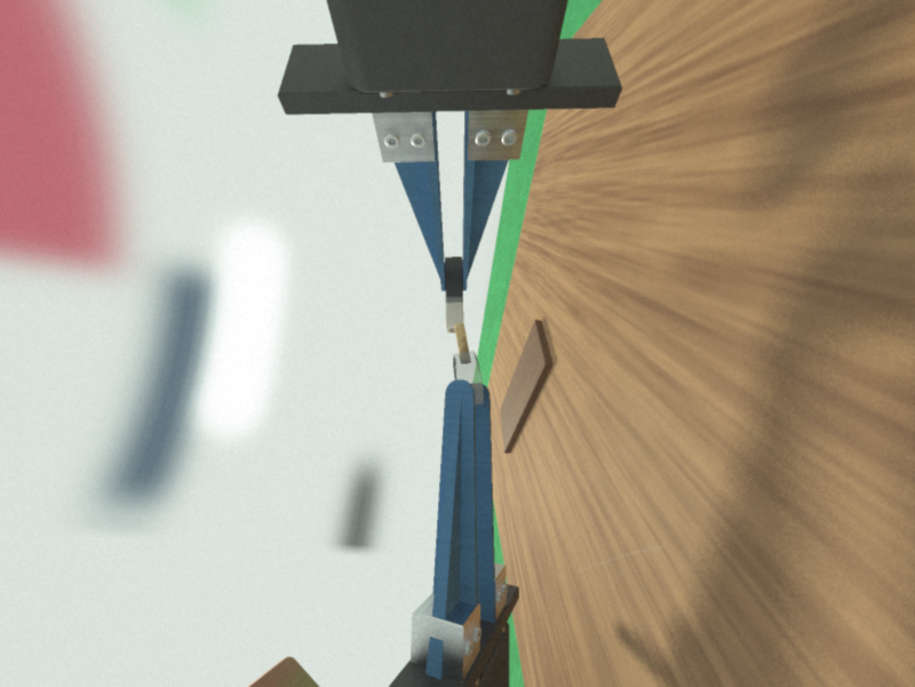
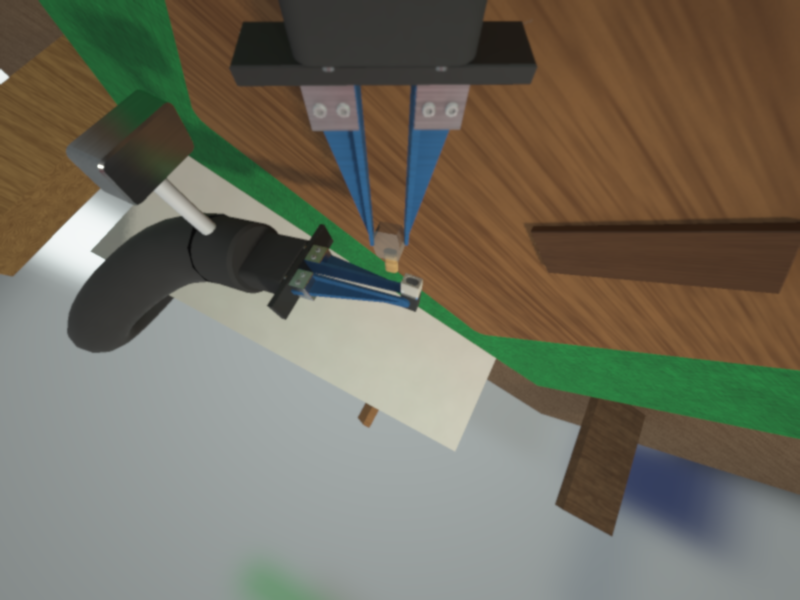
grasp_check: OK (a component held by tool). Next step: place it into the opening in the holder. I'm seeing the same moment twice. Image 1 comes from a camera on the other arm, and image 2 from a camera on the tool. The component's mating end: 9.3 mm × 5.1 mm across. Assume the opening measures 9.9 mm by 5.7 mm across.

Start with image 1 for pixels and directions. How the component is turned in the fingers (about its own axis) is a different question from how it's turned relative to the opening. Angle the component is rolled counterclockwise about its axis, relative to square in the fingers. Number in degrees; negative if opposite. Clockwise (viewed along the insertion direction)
-20
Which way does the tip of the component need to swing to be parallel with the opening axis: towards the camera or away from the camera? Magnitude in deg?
Towards, 6 deg
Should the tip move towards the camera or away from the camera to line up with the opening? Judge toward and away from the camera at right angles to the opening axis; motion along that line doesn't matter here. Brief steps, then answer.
Image 1: tip at (459, 326), opening at (454, 330)
Image 2: tip at (391, 269), opening at (412, 280)
Let g be the gap along the axis, d the offset away from image 1's camera, and s the offset to the right in image 1
s ≈ 2.4 mm
In image 1 it looks -2.2 mm out along the axis: 0.97 g + 0.24 d = -2.2
In image 2 it looks -15.1 mm across the axis (right is positive): 0.96 d + 0.28 s = -15.1
Solving: g = 1.8 mm, d = -16.4 mm
=> Away
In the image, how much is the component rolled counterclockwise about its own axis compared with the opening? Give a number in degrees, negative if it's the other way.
+4
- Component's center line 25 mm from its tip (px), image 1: (467, 374)
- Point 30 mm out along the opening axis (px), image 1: (456, 385)
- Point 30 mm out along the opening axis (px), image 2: (414, 257)
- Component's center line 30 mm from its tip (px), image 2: (389, 238)
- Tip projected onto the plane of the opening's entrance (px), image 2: (392, 270)
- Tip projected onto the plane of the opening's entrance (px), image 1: (459, 322)
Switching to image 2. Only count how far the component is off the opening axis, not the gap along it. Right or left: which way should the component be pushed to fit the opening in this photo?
It should be pushed to the right.
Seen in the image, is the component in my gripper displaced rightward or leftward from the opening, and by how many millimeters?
Leftward, 14.6 mm
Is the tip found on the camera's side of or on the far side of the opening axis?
Far side
